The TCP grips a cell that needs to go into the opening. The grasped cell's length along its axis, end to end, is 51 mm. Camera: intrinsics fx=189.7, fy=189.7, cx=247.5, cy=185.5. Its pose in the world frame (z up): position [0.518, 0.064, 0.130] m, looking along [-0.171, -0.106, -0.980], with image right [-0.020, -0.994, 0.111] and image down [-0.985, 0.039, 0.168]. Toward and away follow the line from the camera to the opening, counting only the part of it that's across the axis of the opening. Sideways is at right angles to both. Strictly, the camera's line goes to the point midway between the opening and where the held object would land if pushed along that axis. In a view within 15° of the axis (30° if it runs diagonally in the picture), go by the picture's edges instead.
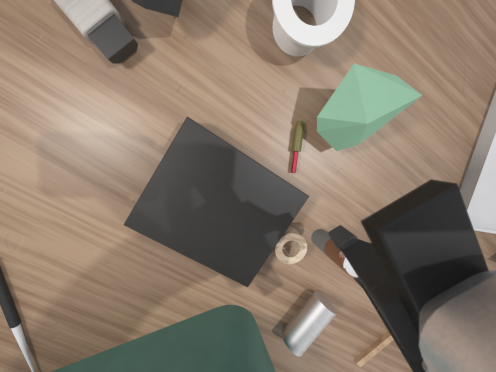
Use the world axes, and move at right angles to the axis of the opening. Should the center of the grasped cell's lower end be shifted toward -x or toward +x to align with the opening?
-x

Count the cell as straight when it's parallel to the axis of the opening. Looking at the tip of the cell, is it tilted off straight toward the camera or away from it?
Away

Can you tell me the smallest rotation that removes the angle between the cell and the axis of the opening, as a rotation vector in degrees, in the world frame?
[5, -9, 0]

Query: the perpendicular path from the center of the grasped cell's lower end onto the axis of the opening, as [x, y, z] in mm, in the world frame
[-11.0, 21.1, 0.0]

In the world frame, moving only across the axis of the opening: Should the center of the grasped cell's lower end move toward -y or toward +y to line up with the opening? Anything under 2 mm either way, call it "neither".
+y

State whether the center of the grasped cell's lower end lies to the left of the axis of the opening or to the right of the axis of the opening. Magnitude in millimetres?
Right, 23.3 mm

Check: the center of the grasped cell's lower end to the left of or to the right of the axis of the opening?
Right
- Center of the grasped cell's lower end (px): [320, 237]
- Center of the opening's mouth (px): [291, 248]
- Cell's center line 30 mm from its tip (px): [338, 251]
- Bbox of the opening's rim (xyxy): [282, 240, 300, 257]
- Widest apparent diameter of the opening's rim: 18 px
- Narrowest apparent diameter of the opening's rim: 16 px
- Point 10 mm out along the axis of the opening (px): [295, 255]
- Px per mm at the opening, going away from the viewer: 1.1
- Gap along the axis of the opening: 5.9 mm
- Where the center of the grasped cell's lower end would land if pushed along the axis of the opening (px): [316, 234]
